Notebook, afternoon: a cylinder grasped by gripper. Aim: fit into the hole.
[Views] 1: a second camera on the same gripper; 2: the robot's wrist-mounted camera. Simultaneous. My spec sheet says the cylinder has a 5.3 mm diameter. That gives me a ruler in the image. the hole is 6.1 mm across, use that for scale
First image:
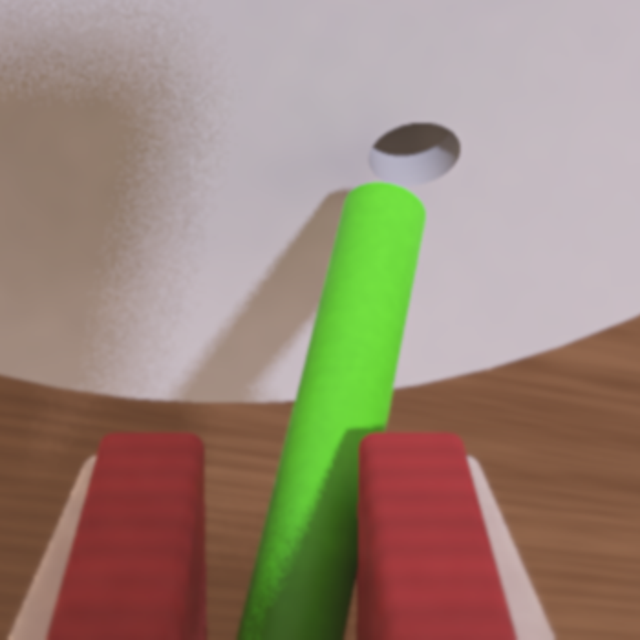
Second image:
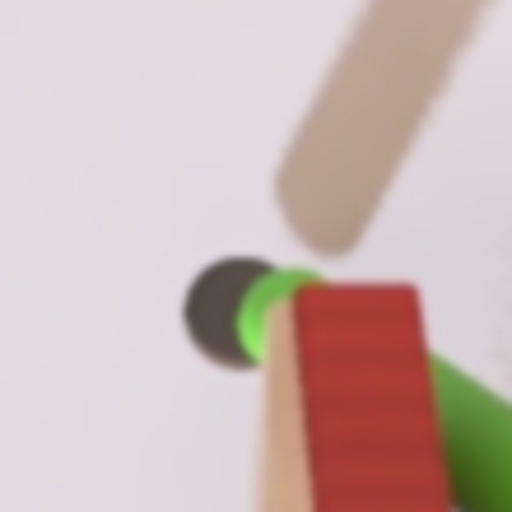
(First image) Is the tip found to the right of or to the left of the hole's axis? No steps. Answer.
left
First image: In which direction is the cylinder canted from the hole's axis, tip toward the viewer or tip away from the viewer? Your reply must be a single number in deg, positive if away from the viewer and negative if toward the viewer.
5.1
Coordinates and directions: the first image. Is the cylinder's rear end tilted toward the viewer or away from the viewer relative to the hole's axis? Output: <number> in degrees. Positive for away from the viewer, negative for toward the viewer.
-5.1
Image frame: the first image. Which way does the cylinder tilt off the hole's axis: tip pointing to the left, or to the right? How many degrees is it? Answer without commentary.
right, 16.7 degrees
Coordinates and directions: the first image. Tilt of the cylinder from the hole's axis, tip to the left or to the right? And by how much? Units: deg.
right, 16.7 degrees
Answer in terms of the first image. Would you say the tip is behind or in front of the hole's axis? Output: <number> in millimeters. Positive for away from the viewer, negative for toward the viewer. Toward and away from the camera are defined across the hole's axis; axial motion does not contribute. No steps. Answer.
0.1
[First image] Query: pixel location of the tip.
(384,211)
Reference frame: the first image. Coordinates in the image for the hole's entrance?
(414,154)
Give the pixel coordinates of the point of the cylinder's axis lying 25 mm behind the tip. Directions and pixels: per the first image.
(308,555)
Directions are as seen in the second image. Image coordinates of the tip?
(291,318)
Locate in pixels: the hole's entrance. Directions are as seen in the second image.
(241,313)
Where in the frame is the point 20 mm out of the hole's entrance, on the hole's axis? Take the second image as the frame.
(236,397)
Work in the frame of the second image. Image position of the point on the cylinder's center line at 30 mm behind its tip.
(505,474)
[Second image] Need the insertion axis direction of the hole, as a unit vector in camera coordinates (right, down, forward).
[0.10, -0.15, 0.98]
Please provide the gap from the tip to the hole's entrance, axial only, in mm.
4.2 mm
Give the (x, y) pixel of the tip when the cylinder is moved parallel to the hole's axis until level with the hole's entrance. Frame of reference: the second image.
(291,302)
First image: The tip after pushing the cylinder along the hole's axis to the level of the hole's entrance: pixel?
(375,163)
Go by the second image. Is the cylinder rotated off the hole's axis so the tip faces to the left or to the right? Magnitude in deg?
left, 17.4 degrees
